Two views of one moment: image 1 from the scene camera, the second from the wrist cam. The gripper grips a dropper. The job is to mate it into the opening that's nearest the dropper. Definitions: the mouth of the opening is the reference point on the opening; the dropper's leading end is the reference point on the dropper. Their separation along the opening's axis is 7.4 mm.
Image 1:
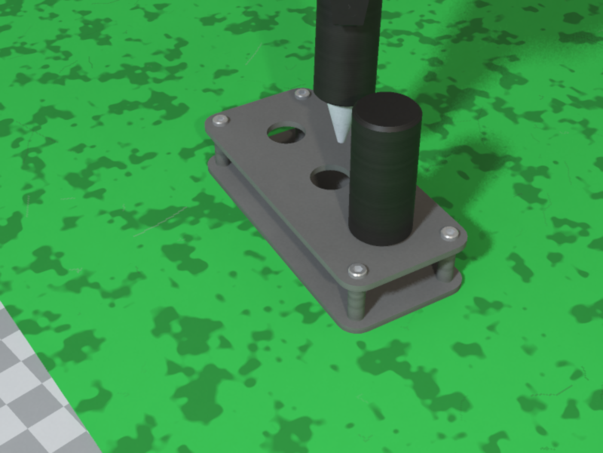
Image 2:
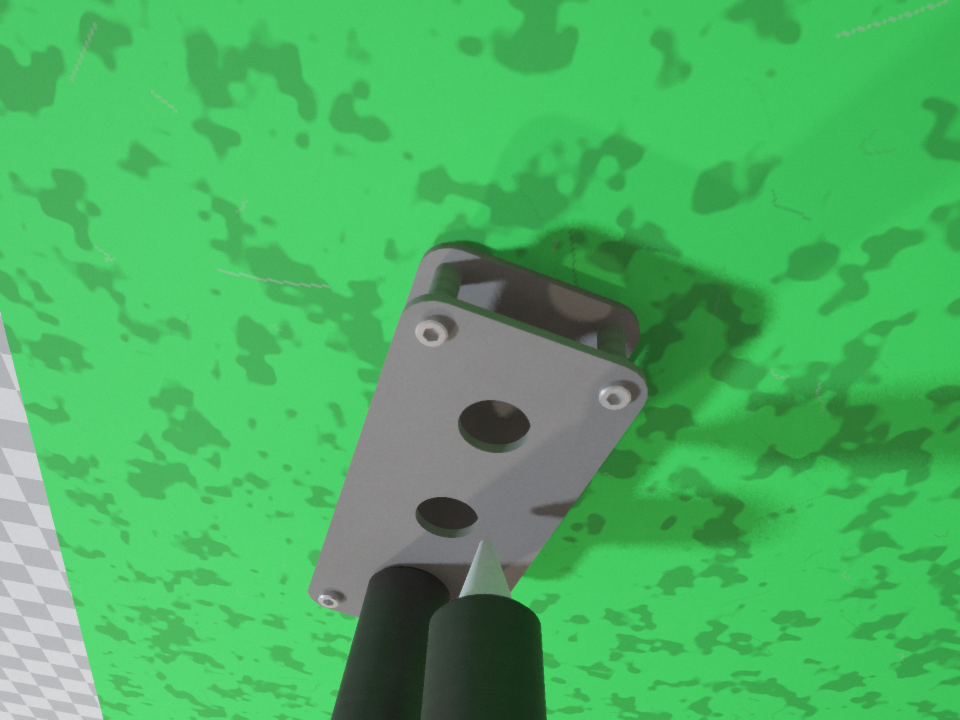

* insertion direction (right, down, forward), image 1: [0.00, 0.76, 0.65]
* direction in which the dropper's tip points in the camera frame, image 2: [0.02, -0.59, 0.81]
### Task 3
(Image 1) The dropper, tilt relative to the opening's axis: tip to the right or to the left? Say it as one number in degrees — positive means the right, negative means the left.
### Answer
-2
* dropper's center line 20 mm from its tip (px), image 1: (344, 82)
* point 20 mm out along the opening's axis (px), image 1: (331, 123)
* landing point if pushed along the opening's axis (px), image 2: (490, 512)
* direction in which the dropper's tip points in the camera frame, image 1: [-0.03, 0.82, 0.57]
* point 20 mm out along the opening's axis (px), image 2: (429, 608)
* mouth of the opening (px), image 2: (446, 518)
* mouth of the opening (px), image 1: (330, 177)
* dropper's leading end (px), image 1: (341, 141)
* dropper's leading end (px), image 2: (486, 543)
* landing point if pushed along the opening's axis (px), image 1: (340, 160)
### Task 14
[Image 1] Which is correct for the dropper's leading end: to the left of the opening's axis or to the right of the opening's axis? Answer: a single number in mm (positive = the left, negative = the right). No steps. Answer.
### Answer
-3.0
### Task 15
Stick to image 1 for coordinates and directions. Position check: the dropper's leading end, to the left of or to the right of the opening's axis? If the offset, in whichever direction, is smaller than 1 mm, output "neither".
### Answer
right
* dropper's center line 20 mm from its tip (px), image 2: (485, 643)
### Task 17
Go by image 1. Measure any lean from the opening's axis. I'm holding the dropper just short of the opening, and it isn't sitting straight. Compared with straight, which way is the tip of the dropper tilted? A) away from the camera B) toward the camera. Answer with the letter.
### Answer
B
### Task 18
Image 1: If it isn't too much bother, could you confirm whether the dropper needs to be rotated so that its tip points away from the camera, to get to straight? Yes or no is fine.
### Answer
Yes
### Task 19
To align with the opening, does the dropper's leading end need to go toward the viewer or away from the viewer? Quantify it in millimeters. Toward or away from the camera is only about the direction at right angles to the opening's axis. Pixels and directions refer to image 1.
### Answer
8.8 mm toward
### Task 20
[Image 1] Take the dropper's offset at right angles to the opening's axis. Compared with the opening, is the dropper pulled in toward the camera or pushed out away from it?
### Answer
Pushed out
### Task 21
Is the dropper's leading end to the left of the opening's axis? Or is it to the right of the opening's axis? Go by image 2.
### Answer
right
